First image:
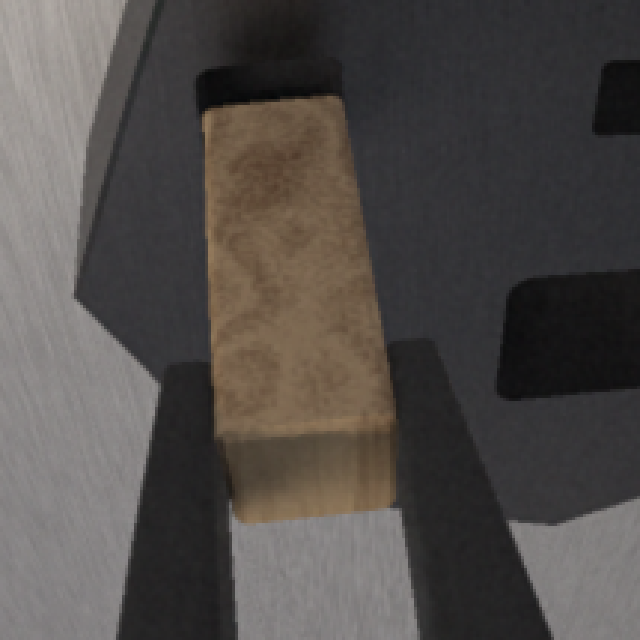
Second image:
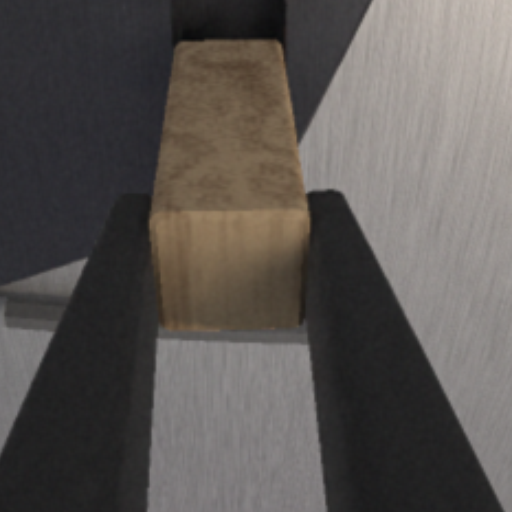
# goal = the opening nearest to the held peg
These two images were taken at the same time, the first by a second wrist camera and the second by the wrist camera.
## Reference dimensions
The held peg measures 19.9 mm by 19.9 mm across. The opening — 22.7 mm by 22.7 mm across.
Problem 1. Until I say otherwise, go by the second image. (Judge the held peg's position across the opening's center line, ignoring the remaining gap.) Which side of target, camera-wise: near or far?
Far.
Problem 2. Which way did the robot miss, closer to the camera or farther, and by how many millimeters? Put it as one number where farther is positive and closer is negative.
+3.7 mm
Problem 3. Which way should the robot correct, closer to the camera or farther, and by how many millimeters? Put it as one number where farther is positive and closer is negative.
-3.7 mm
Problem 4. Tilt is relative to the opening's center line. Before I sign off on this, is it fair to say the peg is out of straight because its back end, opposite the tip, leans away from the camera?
No
